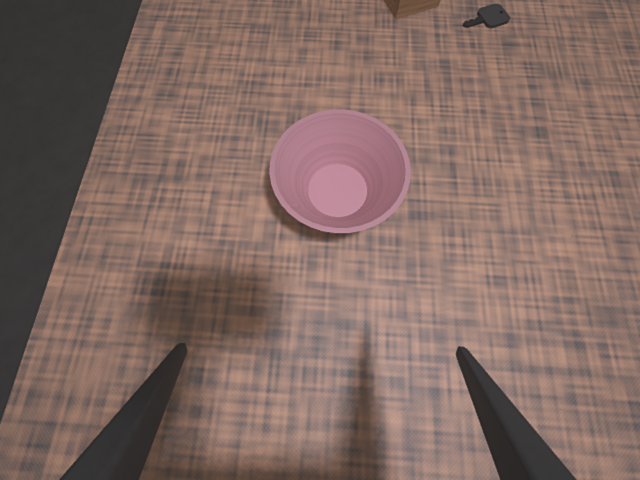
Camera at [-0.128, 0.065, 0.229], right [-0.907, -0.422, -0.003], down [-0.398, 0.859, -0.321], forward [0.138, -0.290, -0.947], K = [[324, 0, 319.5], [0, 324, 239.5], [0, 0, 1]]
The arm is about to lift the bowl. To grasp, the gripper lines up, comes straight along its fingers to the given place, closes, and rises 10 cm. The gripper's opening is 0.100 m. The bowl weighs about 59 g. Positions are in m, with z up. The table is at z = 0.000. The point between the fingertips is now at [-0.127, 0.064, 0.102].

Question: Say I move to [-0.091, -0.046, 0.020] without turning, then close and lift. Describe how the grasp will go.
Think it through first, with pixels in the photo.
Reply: Open fingertips: [271, 180] and [409, 181]
Their height above the table: 0.020 m
Way in: clear.
The fingers overlap it by 0.030 m from their tips.
Width at the pads: 0.088 m
Once gripped, the pads press on it about 25° from head-on.
Weight: about 59 g
Center of mass: [338, 181]
The pads can hold that.
Answer: It's held firmly, and lifts cleanly.
